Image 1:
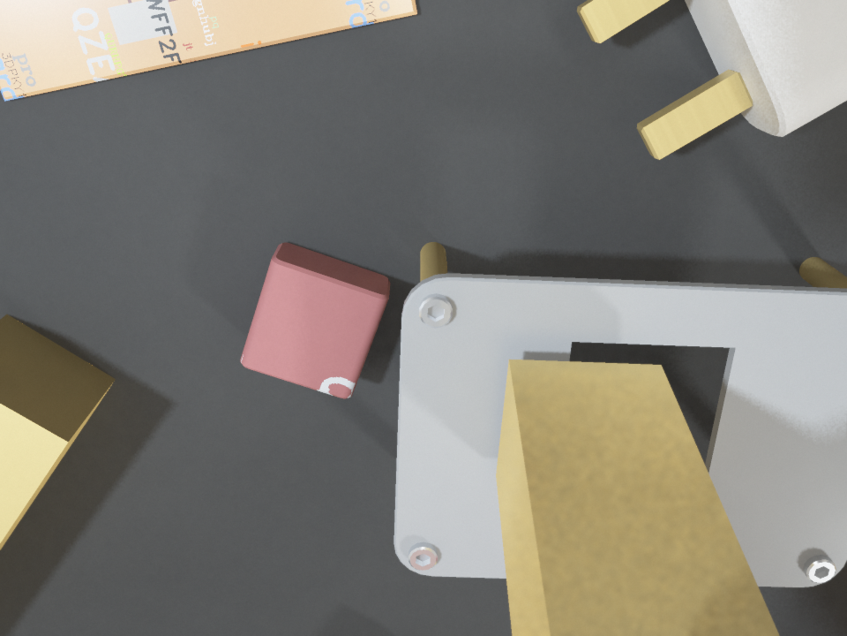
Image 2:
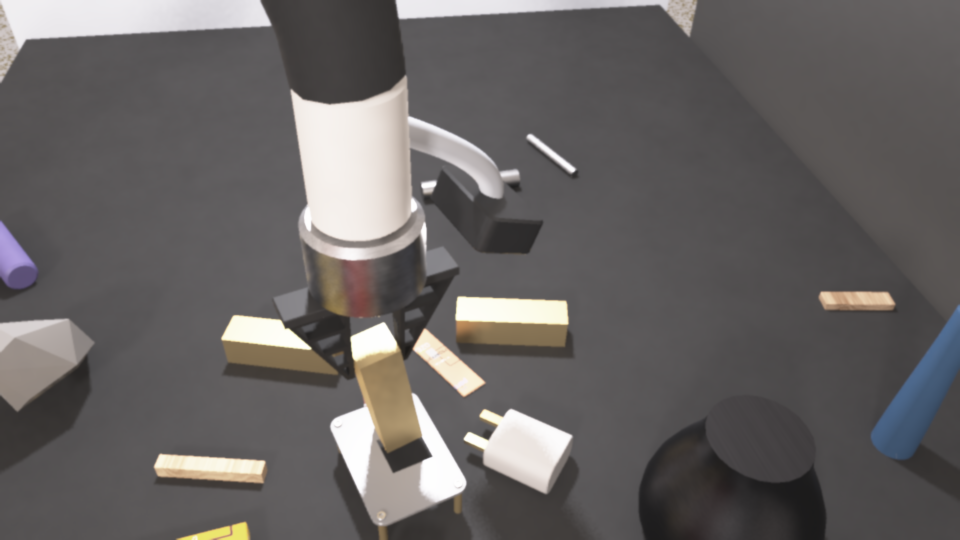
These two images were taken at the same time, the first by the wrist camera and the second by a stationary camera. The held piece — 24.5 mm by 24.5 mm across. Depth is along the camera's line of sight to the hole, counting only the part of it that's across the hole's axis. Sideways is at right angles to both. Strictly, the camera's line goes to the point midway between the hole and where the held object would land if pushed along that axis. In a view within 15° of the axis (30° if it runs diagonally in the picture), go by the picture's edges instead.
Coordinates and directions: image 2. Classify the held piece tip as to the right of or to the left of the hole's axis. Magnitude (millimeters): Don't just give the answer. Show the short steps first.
Tip at (397, 430), hole at (404, 448)
Gap along the axis ≈ 3.7 mm
Pushed straight in, it lands at (397, 433)
Its miss has a component of 5.8 px to the left
Scale that way ≈ 1.59 px/mm
Offset = 5.8 / 1.59 = 3.6 mm
Final answer: 3.6 mm left

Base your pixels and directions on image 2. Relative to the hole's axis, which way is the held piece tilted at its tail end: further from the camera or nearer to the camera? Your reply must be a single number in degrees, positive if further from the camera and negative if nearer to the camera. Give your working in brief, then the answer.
Tip at (397, 430)
50 mm back along its center line: (383, 381)
If it were straight, that would be at (393, 377)
The difference has a component of 2.5 px nearer to the camera
At about 1.28 px/mm, that's 2.5 / 1.28 = 2.0 mm
Its tail end leans asin(2.0 / 50) = 2° that way, so its tip points further from the camera
Final answer: -2

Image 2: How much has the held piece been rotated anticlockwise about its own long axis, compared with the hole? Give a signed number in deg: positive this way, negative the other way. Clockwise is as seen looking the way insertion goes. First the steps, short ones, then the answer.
Across its tip, its midline runs from (380, 438) to (415, 421)
Matched to the hole, that would run from (379, 438) to (415, 421)
So it's rolled about 0°
Final answer: 0

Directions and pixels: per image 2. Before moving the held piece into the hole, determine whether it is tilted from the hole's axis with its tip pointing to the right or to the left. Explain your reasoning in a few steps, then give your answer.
Tip at (397, 430)
50 mm back along its center line: (383, 381)
If it were straight, that would be at (393, 377)
The difference has a component of 10.9 px to the left
At about 1.7 px/mm, that's 10.9 / 1.7 = 6.4 mm
Its tail end leans asin(6.4 / 50) = 7° that way, so its tip points to the right
Final answer: Right

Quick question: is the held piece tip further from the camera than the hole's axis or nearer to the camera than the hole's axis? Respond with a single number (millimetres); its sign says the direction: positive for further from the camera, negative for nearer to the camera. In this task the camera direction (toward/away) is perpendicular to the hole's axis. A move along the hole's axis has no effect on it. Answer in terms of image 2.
+11.8

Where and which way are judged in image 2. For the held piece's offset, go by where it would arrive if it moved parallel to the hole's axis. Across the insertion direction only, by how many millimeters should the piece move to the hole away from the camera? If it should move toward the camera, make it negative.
-11.8 mm
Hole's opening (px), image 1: (641, 416)
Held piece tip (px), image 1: (574, 422)
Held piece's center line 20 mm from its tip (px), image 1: (595, 507)
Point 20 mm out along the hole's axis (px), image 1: (675, 484)
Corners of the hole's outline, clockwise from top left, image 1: (571, 341), (735, 347), (706, 485), (554, 480)
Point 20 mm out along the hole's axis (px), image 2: (403, 428)
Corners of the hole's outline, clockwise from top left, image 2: (376, 440), (416, 425), (433, 456), (392, 473)
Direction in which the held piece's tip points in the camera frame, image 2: [0.10, 0.71, 0.70]
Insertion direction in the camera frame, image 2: [-0.02, 0.75, 0.66]
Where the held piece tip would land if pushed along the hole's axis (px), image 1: (571, 411)

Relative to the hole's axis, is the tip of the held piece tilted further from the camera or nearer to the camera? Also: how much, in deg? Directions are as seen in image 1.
7° nearer
